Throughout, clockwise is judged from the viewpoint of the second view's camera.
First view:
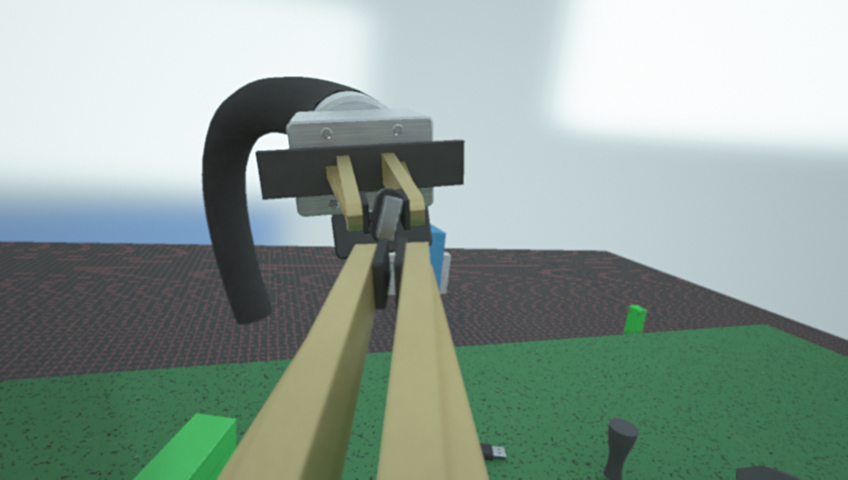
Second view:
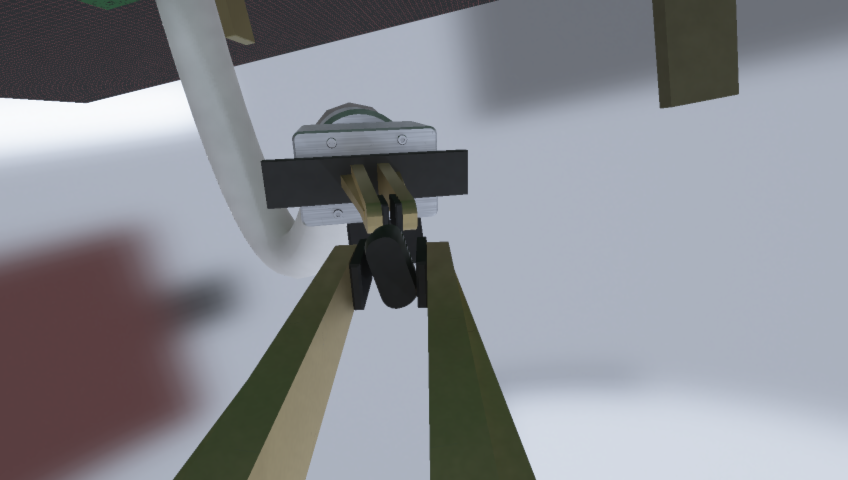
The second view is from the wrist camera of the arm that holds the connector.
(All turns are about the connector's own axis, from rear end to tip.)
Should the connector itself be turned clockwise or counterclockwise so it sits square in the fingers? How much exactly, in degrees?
18° clockwise
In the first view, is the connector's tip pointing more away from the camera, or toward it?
toward
